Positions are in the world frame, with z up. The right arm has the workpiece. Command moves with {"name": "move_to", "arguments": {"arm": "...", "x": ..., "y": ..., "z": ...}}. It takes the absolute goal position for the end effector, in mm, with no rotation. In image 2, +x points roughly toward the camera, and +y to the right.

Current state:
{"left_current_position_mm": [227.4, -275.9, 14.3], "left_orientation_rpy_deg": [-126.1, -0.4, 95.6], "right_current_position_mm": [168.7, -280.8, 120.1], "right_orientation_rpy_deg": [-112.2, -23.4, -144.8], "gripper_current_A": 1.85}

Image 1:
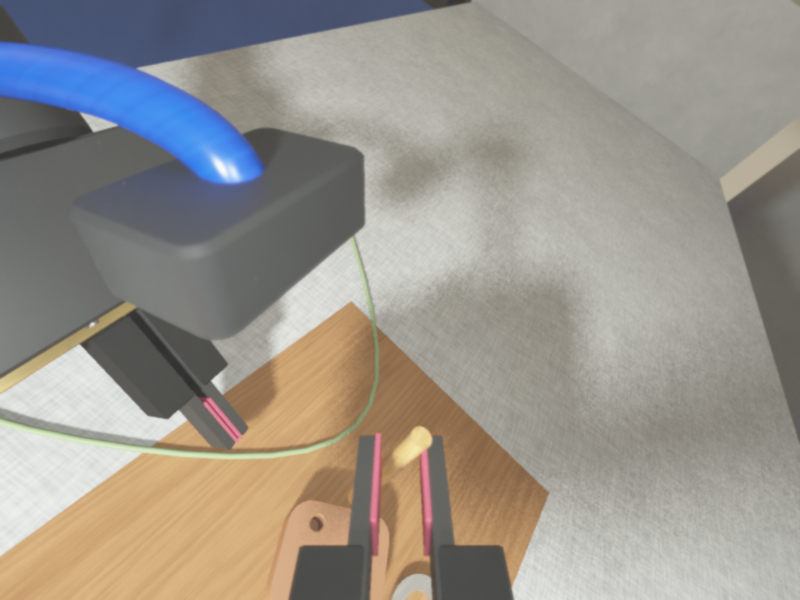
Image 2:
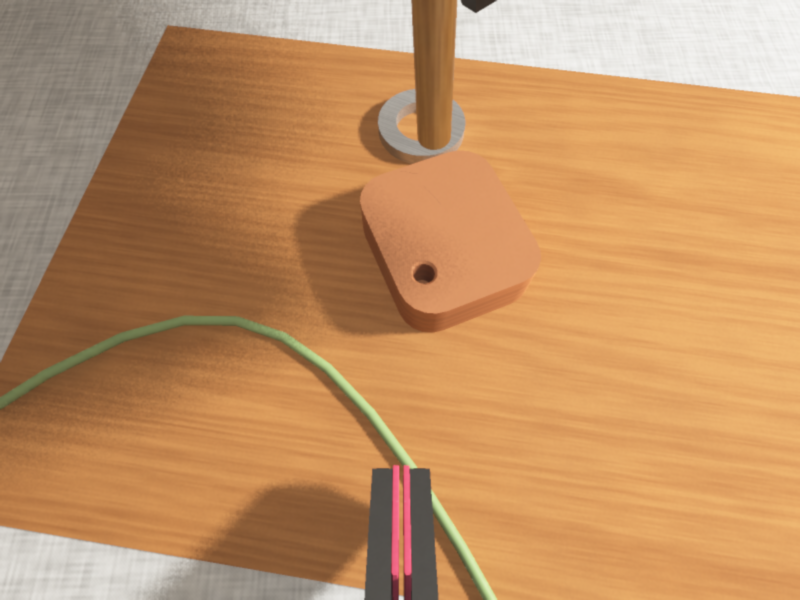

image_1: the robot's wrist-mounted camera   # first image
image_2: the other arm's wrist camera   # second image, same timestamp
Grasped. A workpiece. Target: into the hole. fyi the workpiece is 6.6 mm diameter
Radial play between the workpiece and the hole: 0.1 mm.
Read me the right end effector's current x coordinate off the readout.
168.7 mm
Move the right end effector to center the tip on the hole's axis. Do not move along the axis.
{"name": "move_to", "arguments": {"arm": "right", "x": 168.6, "y": -279.8, "z": 120.1}}
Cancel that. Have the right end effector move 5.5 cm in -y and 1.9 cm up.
{"name": "move_to", "arguments": {"arm": "right", "x": 168.7, "y": -335.8, "z": 139.1}}
